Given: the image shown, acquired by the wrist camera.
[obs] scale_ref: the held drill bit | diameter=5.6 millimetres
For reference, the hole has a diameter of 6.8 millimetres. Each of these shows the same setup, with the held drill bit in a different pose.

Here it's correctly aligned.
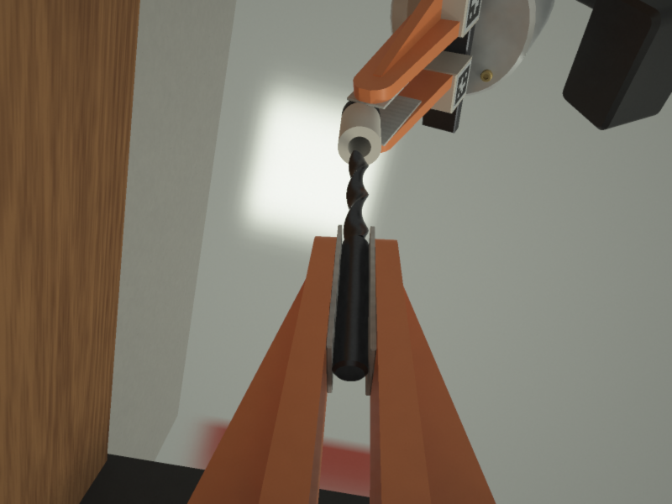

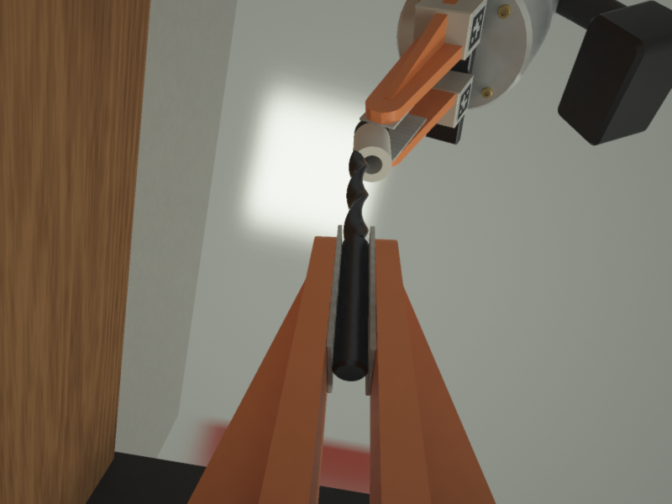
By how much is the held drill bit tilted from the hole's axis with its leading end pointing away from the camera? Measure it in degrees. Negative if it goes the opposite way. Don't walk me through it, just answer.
0
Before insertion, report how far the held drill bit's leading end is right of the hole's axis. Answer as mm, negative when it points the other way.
-3.8
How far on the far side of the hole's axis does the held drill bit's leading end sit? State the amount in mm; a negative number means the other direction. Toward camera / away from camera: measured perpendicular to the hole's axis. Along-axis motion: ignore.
-9.7
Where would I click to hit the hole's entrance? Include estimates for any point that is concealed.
(371, 165)
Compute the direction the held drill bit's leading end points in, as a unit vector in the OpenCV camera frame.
[0.06, -0.67, 0.74]

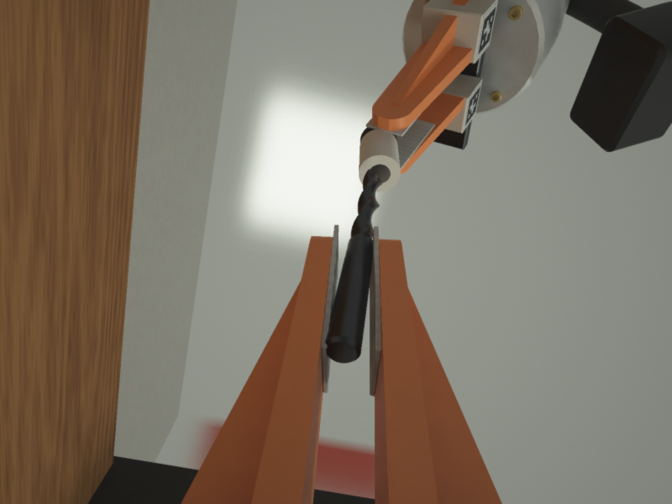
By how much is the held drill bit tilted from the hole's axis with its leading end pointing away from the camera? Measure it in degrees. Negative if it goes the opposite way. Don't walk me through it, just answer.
9
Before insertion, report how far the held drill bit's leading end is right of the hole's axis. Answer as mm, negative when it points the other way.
-1.7
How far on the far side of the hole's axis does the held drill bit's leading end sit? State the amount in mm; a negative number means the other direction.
-3.3
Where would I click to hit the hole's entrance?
(379, 174)
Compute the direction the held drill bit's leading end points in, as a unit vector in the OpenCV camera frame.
[0.15, -0.54, 0.83]

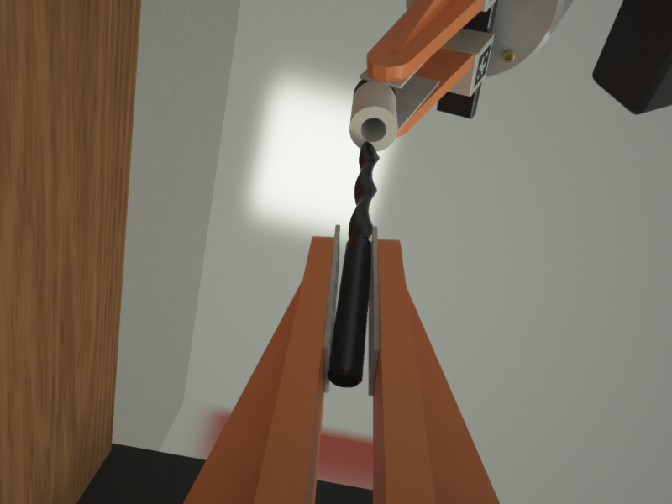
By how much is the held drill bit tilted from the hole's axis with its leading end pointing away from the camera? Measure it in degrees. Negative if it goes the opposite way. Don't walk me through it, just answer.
-3
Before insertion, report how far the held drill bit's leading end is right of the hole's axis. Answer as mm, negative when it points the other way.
-0.7
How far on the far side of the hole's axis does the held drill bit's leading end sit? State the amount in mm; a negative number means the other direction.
5.4
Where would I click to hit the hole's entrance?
(373, 130)
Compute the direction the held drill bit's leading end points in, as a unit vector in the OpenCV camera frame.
[0.12, -0.72, 0.68]

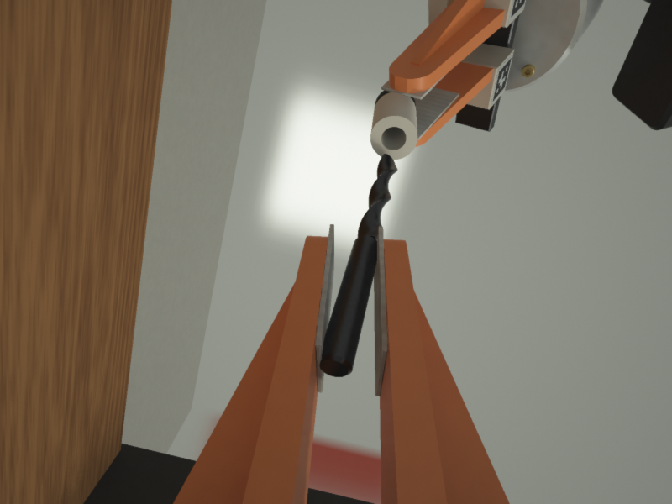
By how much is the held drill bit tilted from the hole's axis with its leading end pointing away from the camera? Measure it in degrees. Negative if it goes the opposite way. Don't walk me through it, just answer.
1
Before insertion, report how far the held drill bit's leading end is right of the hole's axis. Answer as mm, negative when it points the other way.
-0.9
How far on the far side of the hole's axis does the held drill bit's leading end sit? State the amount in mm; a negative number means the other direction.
5.7
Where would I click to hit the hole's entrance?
(393, 138)
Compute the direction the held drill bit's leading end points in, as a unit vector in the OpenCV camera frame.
[0.23, -0.64, 0.73]

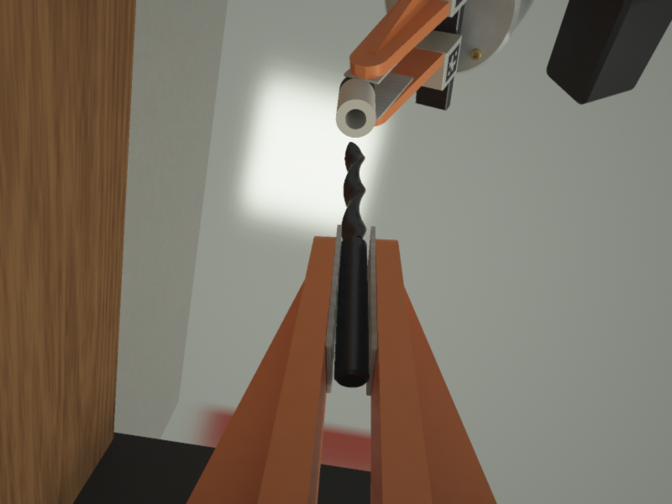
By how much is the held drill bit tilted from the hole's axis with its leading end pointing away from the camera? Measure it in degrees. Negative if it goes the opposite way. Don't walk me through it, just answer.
-2
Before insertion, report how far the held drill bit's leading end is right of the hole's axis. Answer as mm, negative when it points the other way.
0.2
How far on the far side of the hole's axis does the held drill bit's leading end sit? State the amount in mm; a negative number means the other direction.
-1.7
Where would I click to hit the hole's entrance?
(355, 119)
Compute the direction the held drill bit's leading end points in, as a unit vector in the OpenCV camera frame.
[0.04, -0.72, 0.69]

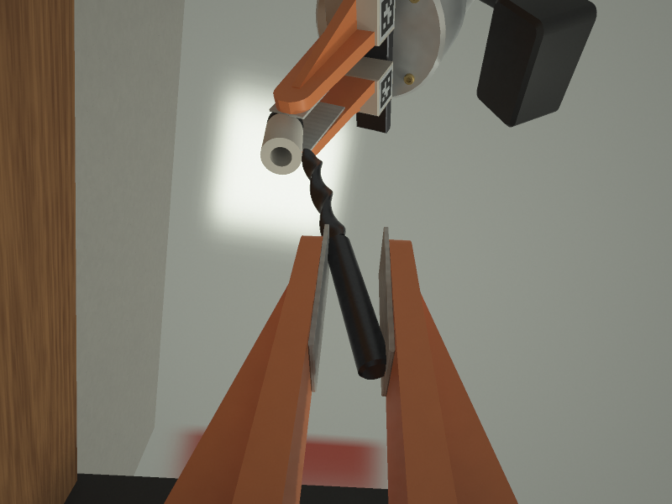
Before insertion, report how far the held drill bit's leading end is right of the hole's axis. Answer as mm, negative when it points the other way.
8.3
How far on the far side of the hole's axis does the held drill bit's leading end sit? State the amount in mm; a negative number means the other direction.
-8.0
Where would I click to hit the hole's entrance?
(281, 156)
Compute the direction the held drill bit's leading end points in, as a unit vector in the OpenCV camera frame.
[-0.20, -0.67, 0.71]
